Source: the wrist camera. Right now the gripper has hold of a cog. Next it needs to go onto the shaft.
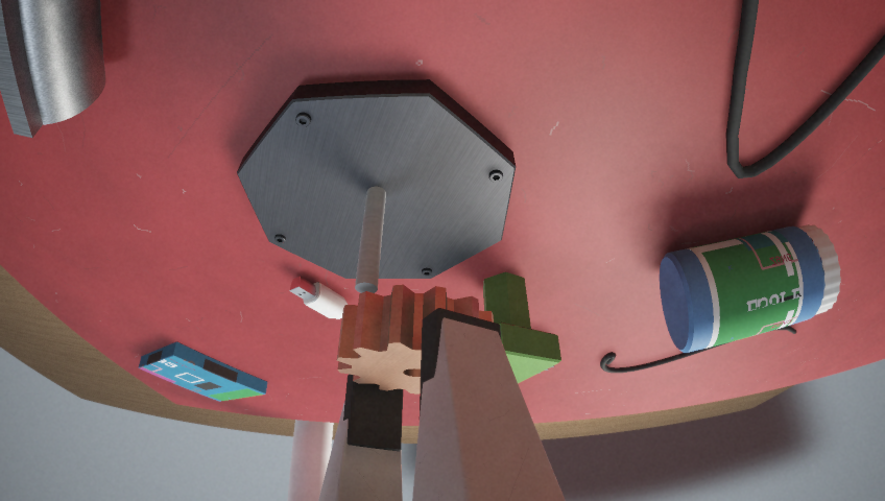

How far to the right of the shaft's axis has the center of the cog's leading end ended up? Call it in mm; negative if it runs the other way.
17

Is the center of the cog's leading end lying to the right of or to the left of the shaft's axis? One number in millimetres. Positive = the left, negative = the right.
-17

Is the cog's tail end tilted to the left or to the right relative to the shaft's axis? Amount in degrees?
Left, 1°

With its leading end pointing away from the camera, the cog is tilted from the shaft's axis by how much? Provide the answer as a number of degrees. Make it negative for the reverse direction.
-1
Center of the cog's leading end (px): (417, 322)
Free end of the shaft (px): (366, 288)
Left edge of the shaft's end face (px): (354, 287)
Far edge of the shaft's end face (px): (366, 294)
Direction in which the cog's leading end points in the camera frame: [0.00, -0.82, 0.57]

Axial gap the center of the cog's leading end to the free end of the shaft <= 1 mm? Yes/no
No
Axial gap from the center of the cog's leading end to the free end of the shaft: 11 mm
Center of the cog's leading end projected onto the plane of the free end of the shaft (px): (418, 291)
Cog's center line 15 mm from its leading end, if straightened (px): (417, 368)
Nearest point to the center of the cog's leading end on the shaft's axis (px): (363, 319)
